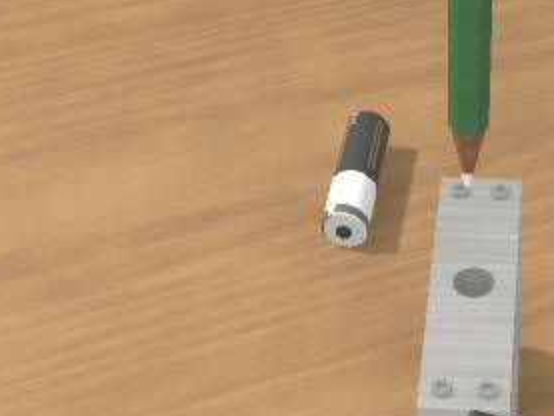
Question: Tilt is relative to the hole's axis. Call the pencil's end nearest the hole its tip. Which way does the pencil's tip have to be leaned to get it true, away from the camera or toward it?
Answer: Away
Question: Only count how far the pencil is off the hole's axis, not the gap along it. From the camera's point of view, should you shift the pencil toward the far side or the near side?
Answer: The near side
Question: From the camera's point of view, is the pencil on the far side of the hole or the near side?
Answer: The far side
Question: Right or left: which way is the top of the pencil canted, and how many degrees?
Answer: Right, 2 degrees
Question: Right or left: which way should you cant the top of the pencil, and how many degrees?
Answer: Left, 2 degrees
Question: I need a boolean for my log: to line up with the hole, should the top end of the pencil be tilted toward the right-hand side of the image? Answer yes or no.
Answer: no
